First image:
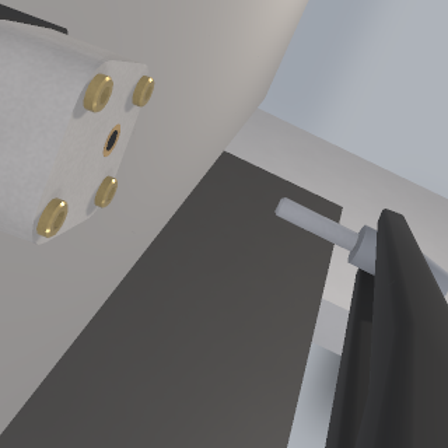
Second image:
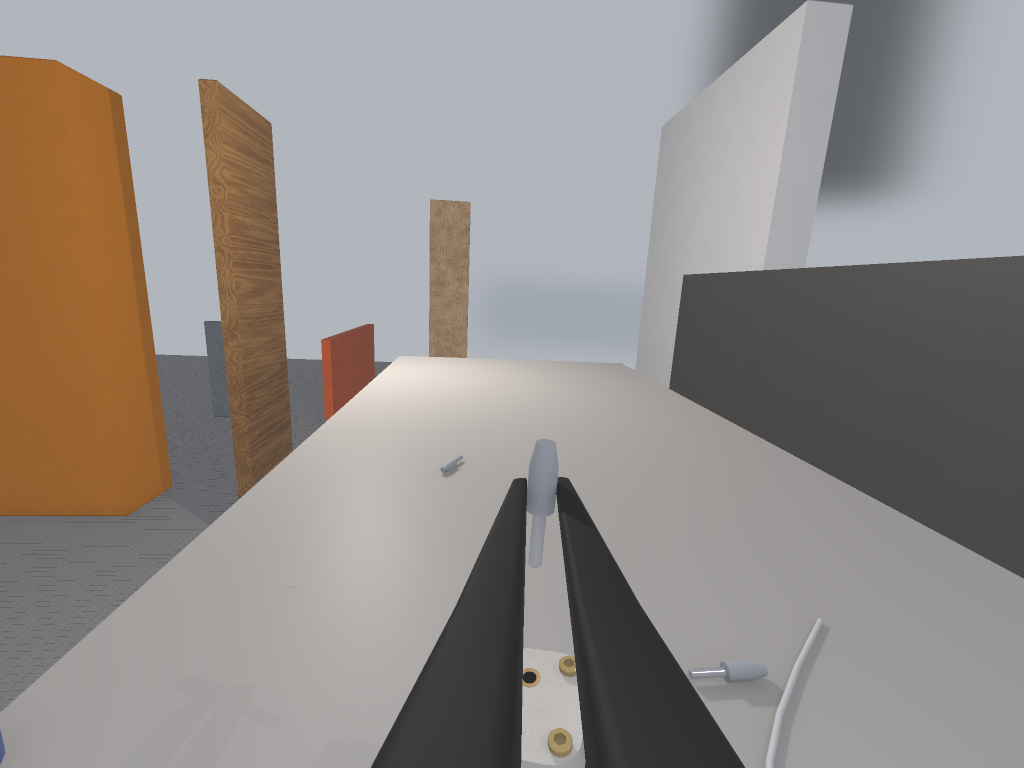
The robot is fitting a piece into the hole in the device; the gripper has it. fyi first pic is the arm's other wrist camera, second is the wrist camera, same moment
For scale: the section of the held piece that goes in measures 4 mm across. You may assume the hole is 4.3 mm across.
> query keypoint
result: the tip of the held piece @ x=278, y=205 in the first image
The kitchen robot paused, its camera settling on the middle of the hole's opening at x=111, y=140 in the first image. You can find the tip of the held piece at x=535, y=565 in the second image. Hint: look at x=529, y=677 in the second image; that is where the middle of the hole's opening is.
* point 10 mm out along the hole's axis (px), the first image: x=160, y=158
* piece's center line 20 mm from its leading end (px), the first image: x=365, y=248
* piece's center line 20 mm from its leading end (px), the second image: x=540, y=502
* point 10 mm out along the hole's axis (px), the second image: x=528, y=648
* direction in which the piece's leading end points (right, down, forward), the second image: [-0.07, 0.98, 0.19]
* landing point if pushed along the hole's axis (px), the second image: x=538, y=663
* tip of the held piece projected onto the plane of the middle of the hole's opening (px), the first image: x=118, y=146

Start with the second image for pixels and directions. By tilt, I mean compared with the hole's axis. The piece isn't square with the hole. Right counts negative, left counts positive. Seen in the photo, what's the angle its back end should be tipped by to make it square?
6°

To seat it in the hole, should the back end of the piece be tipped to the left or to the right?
left

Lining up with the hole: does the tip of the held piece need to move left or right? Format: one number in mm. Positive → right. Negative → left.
-3

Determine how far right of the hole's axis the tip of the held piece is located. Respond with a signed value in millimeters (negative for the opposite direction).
3

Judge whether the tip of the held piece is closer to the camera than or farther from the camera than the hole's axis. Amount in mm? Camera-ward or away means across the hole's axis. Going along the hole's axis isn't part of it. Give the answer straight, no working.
5 mm farther

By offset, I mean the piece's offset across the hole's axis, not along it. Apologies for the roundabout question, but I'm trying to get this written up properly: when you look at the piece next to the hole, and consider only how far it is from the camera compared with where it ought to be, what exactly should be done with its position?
Move it closer to the camera

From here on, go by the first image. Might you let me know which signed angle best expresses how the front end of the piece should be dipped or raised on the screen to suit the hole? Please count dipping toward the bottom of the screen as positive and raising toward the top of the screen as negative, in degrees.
+6°

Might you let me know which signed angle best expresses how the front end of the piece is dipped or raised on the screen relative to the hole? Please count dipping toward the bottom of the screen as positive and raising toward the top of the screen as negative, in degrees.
-6°
